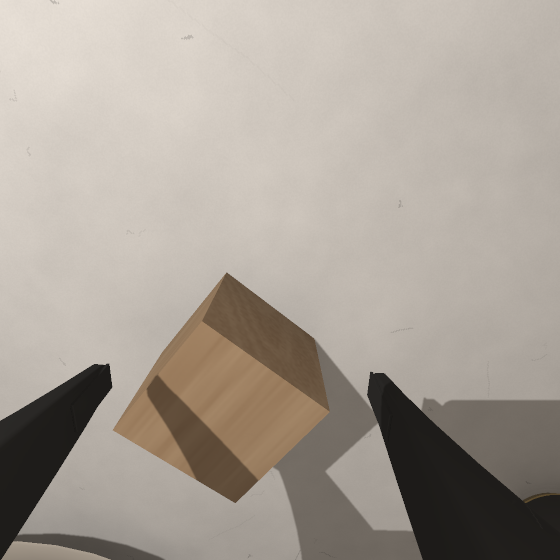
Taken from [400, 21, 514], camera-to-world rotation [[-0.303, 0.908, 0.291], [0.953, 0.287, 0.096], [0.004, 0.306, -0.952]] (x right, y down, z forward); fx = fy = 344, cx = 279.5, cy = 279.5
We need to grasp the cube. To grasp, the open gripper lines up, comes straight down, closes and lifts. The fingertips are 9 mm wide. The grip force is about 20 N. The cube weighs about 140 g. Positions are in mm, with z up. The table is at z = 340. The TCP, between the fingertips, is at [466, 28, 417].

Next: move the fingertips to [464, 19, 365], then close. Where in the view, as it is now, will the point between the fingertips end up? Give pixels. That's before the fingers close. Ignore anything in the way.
[232, 306]

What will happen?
It slips out as the fingers close.

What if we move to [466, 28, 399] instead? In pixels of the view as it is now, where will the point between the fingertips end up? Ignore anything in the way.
[245, 352]

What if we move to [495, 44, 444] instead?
[255, 537]
